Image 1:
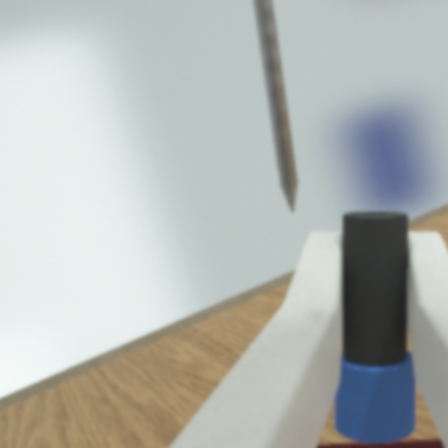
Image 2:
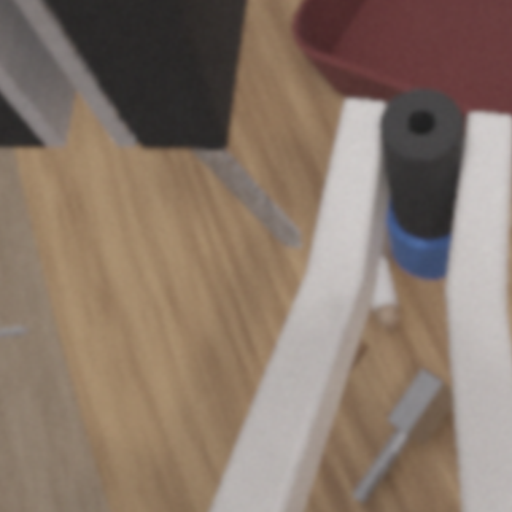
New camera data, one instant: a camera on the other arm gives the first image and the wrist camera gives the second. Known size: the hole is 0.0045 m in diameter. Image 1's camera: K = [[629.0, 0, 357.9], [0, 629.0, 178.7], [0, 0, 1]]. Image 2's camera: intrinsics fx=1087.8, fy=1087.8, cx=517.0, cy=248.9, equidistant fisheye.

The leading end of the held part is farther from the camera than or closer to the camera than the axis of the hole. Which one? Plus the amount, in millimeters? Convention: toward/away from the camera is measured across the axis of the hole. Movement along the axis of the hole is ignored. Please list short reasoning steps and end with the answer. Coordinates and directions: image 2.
Image 2: tip at (299, 246), hole at (421, 122)
Image 1: tip at (292, 211), hole at (375, 213)
Let g be the gap along the axis, d the offset away from image 2's camera, and s the offset to the right in image 2
s ≈ -21.0 mm
In image 2 it looks -15.5 mm out along the axis: 0.53 g + 0.84 d + 0.1 s = -15.5
In image 1 it looks 0.2 mm out along the axis: 1.0 g + 0.08 d + 0.03 s = 0.2
Solving: g = 2.2 mm, d = -17.4 mm
=> closer, 17.4 mm
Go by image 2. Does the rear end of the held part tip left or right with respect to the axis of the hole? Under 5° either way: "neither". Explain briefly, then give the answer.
Tip at (299, 246)
30 mm back along its center line: (224, 167)
If it were straight, that would be at (261, 137)
The difference has a component of 41.1 px left
At about 8.5 px/mm, that's 41.1 / 8.5 = 4.8 mm
Its rear end leans asin(4.8 / 30) = 9° that way, so its tip points right
=> left
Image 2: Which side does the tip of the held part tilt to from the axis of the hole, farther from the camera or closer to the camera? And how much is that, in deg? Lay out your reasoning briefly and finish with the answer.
Tip at (299, 246)
30 mm back along its center line: (224, 167)
If it were straight, that would be at (261, 137)
The difference has a component of 18.8 px closer to the camera
At about 7.3 px/mm, that's 18.8 / 7.3 = 2.6 mm
Its rear end leans asin(2.6 / 30) = 5° that way, so its tip points farther from the camera
=> farther, 5°
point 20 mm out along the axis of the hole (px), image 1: (375, 110)
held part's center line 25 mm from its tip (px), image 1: (269, 50)
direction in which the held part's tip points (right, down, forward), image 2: [0.11, 0.30, 0.95]
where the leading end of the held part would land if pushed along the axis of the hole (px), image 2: (302, 253)
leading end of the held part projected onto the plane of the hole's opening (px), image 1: (292, 226)
